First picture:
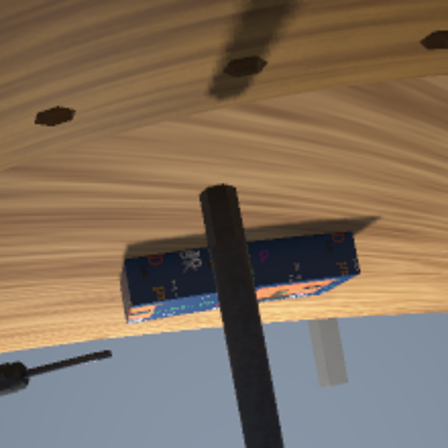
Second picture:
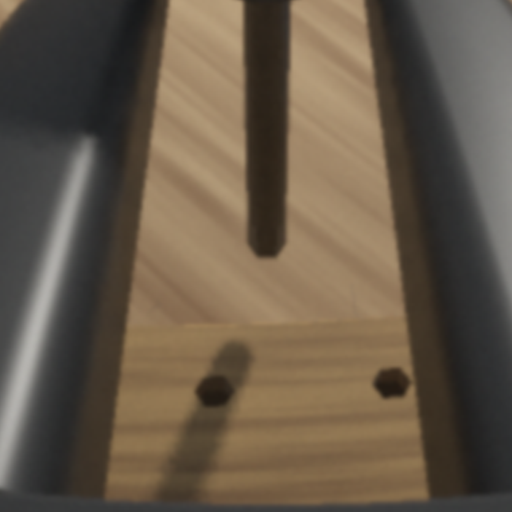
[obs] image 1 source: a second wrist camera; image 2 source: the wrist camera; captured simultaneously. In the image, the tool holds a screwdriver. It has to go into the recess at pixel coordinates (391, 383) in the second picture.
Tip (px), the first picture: [216, 189]
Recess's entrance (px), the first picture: [54, 116]
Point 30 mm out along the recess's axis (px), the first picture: [84, 313]
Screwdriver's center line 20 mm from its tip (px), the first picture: [238, 303]
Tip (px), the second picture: [266, 245]
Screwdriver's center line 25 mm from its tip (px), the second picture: [266, 161]
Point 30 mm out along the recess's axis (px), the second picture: [408, 298]
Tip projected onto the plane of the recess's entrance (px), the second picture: [266, 275]
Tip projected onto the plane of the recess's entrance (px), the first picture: [206, 135]
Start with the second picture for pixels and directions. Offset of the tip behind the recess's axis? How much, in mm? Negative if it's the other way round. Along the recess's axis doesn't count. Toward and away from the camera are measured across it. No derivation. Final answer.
19.1
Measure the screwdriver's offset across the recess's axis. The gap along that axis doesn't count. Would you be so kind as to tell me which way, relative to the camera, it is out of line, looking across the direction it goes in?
Away from the camera
